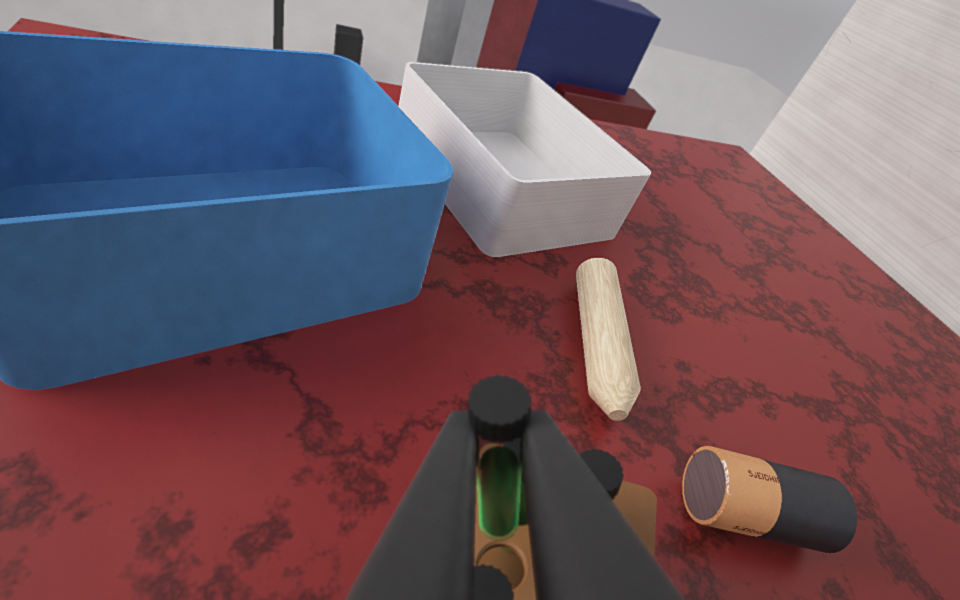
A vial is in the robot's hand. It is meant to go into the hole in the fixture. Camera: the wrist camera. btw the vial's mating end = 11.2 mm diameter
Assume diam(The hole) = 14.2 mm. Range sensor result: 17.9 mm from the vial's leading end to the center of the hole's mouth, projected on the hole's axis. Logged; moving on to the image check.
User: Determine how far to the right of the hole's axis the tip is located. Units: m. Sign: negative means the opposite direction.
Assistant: -0.002

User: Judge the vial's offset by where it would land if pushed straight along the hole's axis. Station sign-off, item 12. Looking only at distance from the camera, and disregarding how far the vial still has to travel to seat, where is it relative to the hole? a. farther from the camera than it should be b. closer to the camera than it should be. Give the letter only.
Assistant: a

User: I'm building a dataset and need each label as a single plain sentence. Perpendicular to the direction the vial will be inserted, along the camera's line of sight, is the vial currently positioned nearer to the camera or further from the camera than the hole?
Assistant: It is positioned further from the camera.

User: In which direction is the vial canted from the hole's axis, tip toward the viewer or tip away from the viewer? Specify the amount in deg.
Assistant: 0.9° away

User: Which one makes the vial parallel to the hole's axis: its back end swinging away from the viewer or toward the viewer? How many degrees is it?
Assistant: 0.9° away

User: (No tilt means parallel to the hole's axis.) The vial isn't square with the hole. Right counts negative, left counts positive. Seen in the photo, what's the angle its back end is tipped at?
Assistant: 2.8°

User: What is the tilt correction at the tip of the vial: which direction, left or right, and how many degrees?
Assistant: Left, 2.8°
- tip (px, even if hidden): (498, 523)
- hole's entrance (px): (501, 565)
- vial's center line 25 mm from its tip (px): (499, 473)
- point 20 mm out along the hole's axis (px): (505, 532)
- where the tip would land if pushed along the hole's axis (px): (495, 553)
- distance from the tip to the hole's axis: 0.004 m
